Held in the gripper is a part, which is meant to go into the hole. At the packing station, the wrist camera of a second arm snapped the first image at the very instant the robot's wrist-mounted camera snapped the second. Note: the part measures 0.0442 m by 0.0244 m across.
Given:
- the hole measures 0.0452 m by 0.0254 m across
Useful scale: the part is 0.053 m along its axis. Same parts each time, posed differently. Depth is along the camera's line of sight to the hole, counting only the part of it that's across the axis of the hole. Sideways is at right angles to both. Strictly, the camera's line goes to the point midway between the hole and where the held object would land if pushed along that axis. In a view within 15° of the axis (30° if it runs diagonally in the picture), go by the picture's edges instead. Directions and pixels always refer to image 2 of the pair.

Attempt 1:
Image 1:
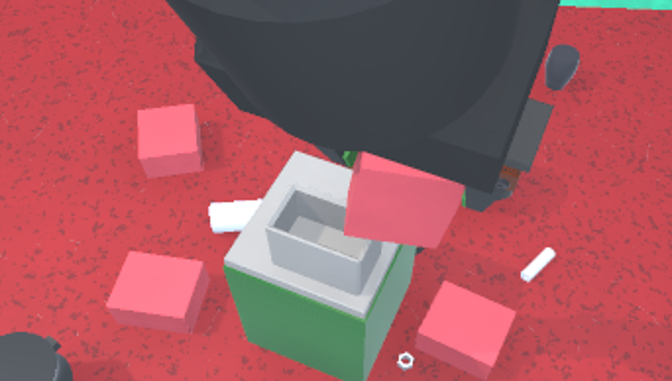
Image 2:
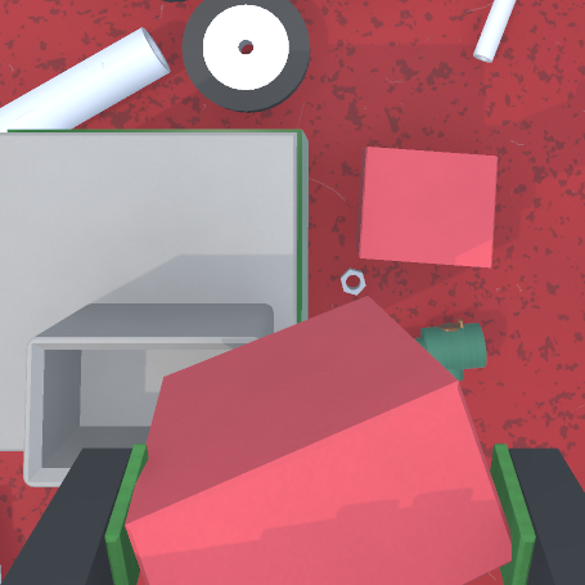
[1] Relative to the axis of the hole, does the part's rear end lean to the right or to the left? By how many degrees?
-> right, 8°
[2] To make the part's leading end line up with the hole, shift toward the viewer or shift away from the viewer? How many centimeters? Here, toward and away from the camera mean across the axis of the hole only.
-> away, 1.97 cm
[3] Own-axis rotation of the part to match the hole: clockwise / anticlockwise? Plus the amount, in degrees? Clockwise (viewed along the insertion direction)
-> clockwise, 19°
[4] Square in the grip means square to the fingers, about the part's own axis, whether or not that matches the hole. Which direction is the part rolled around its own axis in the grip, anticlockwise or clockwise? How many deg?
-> anticlockwise, 19°
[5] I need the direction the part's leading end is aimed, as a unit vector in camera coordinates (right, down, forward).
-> [-0.15, 0.05, 0.99]

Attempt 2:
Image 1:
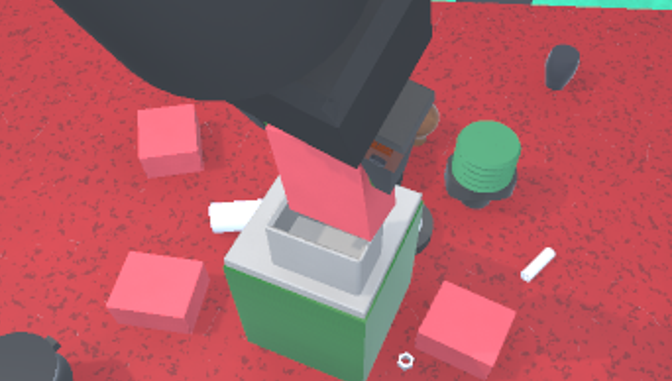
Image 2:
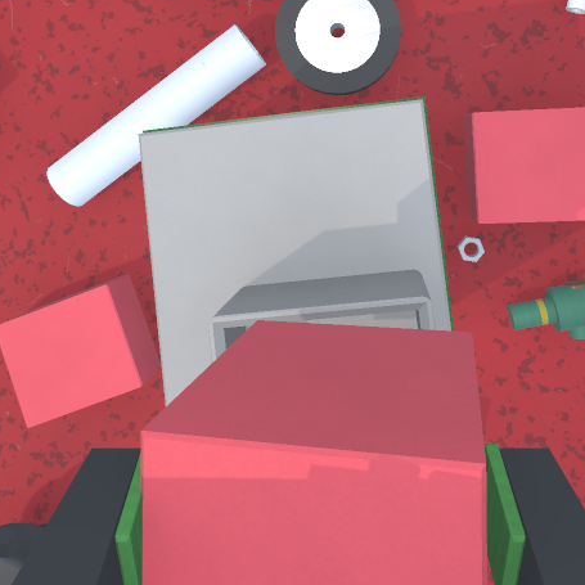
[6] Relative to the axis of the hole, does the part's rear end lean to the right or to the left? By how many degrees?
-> left, 6°
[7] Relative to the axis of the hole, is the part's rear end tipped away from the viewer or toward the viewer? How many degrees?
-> away, 2°
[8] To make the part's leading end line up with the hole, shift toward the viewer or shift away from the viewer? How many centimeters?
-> away, 0.44 cm
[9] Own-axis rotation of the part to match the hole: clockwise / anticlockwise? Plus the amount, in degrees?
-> anticlockwise, 7°
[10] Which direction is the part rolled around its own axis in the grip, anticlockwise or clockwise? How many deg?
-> 0°
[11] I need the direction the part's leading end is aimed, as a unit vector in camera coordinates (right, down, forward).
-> [0.20, 0.02, 0.98]

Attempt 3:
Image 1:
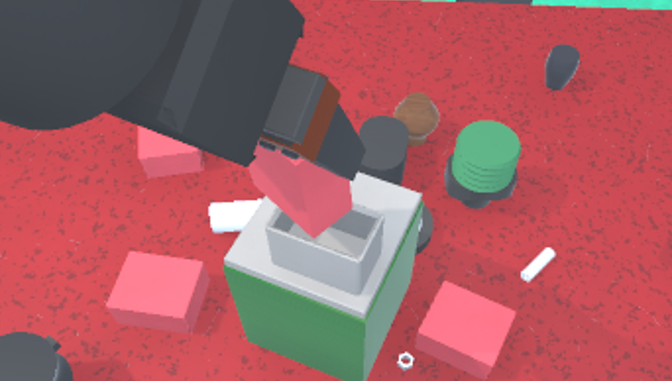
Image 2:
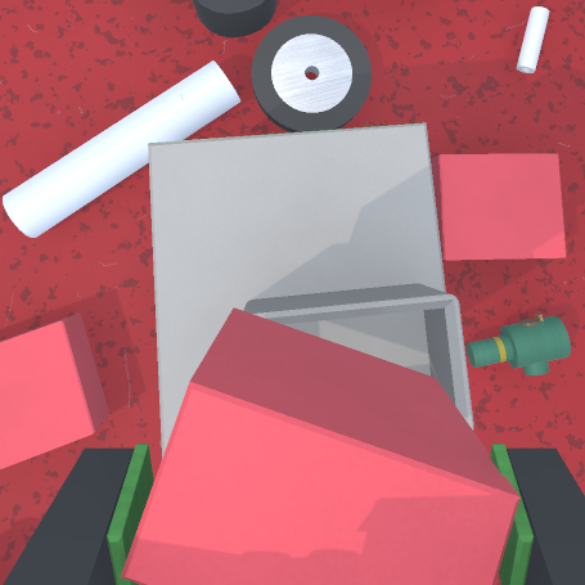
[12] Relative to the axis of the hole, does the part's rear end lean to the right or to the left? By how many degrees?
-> left, 3°
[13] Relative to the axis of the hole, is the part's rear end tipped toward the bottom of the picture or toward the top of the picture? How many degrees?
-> down, 4°
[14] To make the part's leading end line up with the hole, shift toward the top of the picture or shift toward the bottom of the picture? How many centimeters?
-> up, 0.16 cm
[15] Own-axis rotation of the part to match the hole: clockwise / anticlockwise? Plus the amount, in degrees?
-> anticlockwise, 24°
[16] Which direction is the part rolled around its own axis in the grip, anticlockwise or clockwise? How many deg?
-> clockwise, 19°
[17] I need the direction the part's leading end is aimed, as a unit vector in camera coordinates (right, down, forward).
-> [-0.03, 0.10, 0.99]
